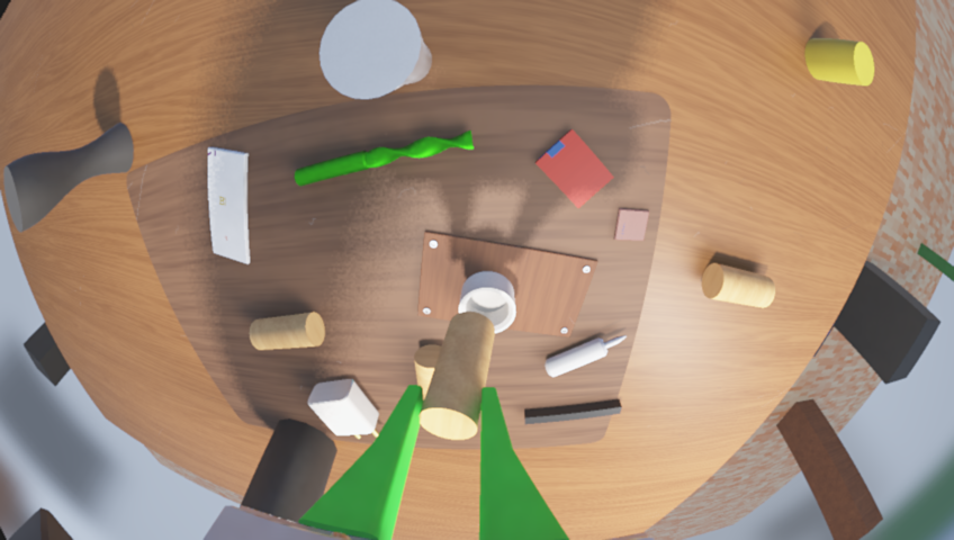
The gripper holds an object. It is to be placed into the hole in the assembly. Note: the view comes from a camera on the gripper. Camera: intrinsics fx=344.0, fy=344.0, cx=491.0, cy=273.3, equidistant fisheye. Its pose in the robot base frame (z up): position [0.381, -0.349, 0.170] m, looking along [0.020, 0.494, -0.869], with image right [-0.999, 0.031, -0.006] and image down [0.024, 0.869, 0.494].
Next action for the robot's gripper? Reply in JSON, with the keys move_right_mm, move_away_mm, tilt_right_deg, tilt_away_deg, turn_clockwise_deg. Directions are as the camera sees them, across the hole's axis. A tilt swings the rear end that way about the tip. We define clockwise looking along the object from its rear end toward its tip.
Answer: {"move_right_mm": 6.9, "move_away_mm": 4.4, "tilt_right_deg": 7, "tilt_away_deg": -5, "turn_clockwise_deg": 0}
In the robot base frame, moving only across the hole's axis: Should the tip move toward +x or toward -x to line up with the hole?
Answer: -x
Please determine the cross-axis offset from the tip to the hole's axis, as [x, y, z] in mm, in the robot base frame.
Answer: [-6.5, 5.0, 0.0]
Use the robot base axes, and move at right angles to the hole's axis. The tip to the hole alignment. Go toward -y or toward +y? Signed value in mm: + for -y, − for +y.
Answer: -5.0
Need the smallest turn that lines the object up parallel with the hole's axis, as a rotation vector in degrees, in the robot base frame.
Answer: [4, -7, 0]
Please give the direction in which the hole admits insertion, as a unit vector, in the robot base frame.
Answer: [0.00, 0.00, -1.00]
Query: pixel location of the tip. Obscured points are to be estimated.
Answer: [472, 329]
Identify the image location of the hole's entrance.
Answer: [487, 311]
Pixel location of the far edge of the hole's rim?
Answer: [485, 329]
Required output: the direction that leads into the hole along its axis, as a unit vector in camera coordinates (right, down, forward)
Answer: [0.01, -0.49, 0.87]
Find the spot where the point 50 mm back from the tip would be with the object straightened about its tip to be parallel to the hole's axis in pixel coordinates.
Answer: [465, 416]
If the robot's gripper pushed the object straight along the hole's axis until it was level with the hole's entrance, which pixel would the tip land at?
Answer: [474, 304]
